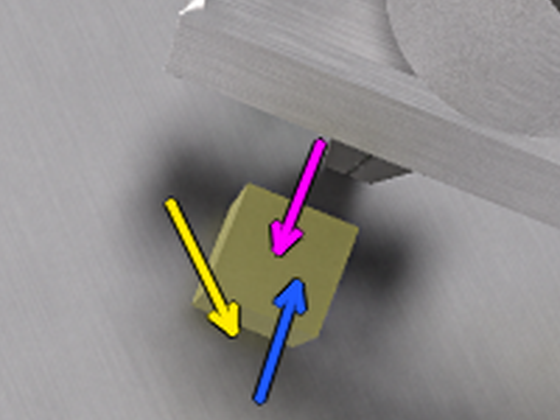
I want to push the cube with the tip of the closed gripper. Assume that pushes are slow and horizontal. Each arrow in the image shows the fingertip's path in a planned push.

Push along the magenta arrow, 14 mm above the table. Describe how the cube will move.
It slides along with almost no turn.
